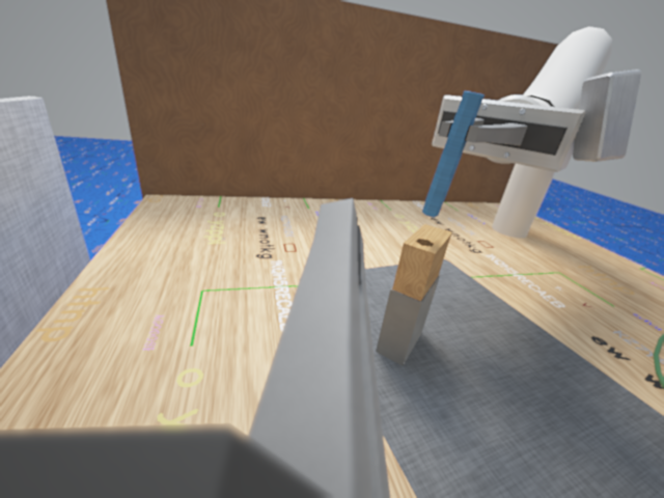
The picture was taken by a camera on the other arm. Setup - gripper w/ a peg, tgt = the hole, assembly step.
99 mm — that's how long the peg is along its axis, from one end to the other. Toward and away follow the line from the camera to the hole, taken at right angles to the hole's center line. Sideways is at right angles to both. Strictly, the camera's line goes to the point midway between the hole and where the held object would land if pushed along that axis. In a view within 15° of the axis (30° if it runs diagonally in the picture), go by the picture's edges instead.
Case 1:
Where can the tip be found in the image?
(429, 214)
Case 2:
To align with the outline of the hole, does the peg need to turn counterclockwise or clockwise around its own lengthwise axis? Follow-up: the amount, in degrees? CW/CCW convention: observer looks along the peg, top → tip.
Unclear from this view: probably between 11° clockwise and 18° counterclockwise. A closer look or another angle would help.
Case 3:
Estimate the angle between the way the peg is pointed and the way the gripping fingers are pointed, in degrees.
89°
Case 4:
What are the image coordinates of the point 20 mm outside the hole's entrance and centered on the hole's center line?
(430, 221)
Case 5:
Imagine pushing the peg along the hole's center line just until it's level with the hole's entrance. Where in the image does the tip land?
(423, 238)
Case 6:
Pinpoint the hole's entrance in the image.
(424, 242)
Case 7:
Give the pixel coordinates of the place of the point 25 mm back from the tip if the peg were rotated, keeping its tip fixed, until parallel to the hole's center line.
(437, 187)
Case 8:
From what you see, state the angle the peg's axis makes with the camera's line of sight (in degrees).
71°
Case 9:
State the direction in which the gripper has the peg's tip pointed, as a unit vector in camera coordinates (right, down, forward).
[-0.17, 0.85, 0.50]
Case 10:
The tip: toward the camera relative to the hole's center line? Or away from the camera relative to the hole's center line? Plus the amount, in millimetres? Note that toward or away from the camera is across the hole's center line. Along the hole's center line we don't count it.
Unclear from this view: somewhere between 1 mm away and 11 mm away. A closer look or another angle would help.
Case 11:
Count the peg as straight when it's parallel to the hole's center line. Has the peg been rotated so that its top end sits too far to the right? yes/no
yes
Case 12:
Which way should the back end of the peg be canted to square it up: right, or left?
It should be canted left.
